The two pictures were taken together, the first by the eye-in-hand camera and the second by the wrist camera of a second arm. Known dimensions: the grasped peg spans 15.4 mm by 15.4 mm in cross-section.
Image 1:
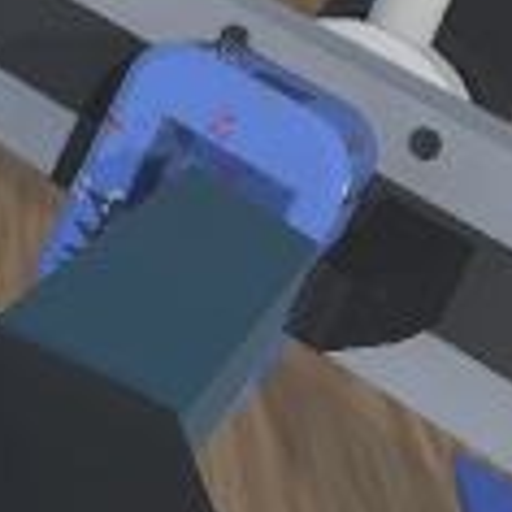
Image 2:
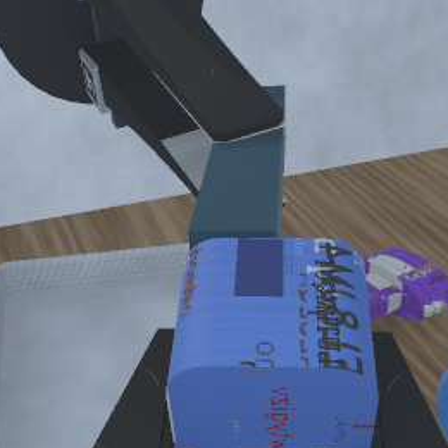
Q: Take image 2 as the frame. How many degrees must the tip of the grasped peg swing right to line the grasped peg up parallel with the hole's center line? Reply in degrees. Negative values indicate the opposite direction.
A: 2
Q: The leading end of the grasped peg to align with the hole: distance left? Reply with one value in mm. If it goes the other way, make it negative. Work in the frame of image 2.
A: -6.5
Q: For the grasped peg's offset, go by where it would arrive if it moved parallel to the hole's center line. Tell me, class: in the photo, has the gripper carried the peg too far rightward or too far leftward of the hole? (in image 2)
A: It has carried it too far leftward.
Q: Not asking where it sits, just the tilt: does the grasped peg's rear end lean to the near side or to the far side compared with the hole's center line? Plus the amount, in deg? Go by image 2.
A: Far side, 13 degrees
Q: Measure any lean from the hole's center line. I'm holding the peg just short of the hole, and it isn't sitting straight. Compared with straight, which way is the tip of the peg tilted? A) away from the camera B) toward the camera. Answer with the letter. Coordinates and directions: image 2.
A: B
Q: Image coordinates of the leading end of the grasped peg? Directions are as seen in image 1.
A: x=226, y=262
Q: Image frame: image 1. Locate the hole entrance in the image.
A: x=194, y=220
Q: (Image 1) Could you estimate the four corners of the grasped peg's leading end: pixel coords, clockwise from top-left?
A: x=192, y=162, x=320, y=244, x=261, y=365, x=138, y=280
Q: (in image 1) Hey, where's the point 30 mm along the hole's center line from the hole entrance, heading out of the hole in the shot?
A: x=111, y=264
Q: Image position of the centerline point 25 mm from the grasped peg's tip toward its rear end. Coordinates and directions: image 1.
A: x=130, y=363
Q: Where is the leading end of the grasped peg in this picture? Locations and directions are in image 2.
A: x=233, y=268
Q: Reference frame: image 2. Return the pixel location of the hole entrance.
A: x=268, y=308
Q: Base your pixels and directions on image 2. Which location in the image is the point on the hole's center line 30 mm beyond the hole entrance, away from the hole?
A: x=272, y=198
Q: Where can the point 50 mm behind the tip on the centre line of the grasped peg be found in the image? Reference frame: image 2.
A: x=250, y=161
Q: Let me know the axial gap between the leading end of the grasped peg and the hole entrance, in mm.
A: 9.3 mm
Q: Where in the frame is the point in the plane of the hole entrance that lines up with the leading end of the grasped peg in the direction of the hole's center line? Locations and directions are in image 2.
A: x=230, y=306
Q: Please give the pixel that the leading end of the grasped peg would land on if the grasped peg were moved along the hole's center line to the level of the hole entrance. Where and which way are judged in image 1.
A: x=245, y=248
